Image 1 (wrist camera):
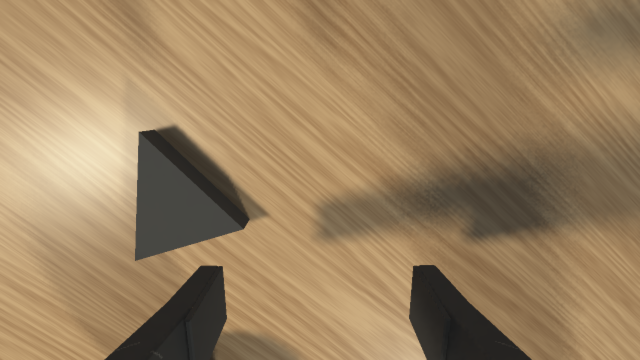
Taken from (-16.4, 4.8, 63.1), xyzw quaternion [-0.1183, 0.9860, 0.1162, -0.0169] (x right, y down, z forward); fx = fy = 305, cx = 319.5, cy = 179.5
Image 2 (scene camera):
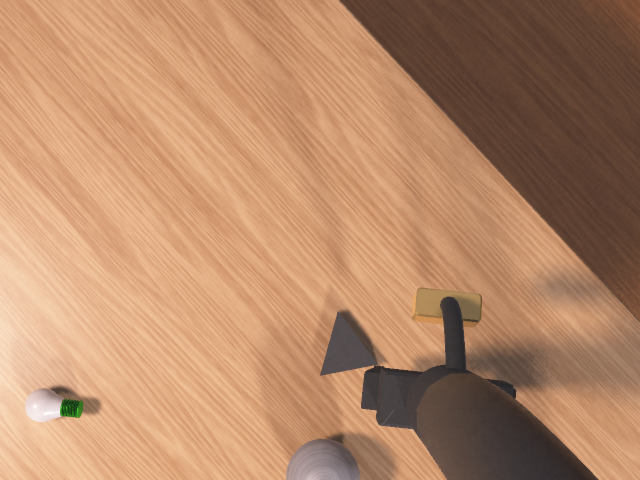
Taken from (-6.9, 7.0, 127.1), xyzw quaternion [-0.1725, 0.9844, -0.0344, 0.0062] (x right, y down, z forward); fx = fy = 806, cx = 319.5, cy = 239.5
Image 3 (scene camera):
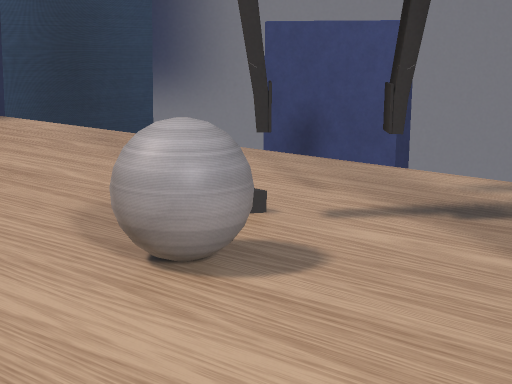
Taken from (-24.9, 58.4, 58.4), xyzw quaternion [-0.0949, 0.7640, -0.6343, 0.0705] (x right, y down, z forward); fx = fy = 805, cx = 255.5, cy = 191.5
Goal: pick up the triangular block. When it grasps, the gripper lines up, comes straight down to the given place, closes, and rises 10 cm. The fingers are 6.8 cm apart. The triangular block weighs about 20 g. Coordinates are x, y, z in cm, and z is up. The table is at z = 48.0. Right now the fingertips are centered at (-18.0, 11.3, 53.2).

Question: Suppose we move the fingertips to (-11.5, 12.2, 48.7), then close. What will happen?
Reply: It's held firmly, and lifts cleanly.

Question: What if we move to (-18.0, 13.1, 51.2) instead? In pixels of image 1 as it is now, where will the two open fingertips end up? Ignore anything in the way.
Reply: (231, 301) and (385, 300)

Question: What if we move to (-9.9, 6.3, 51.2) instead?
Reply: (48, 102) and (229, 102)

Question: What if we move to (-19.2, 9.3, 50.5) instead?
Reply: (277, 224) and (432, 224)

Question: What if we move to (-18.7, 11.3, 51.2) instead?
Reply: (255, 269) and (413, 269)

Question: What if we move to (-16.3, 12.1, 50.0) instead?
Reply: (206, 260) and (351, 260)

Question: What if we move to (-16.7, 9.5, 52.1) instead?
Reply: (207, 228) and (384, 228)
